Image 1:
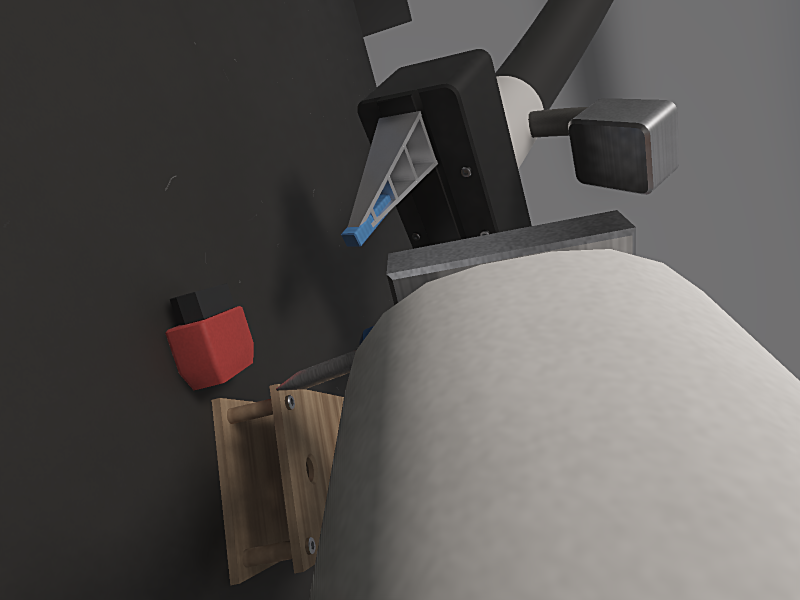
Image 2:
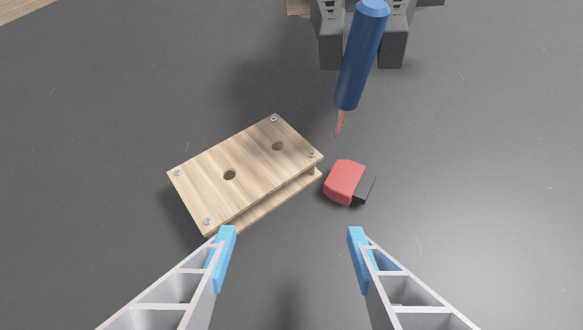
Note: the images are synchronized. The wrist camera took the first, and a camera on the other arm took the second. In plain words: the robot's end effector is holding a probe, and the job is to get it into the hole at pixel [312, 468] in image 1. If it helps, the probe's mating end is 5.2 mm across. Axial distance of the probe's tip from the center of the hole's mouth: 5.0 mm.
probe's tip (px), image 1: (276, 389)
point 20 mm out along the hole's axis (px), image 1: (371, 456)
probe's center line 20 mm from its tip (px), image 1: (341, 365)
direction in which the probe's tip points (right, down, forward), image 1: [-0.92, 0.35, 0.18]
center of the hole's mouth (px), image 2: (277, 145)
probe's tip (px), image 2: (335, 137)
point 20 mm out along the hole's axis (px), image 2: (273, 123)
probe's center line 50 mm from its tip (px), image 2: (355, 69)
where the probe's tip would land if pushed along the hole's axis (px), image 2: (334, 142)
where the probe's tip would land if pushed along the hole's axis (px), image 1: (260, 393)
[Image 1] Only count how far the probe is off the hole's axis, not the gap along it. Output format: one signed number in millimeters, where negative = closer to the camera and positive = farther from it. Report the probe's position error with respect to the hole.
-28.0
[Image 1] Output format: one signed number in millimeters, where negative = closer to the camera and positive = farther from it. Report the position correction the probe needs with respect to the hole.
28.0
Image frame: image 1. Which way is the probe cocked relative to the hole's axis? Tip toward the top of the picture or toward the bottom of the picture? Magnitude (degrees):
down, 6°
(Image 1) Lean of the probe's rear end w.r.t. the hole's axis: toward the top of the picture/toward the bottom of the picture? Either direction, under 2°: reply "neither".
up
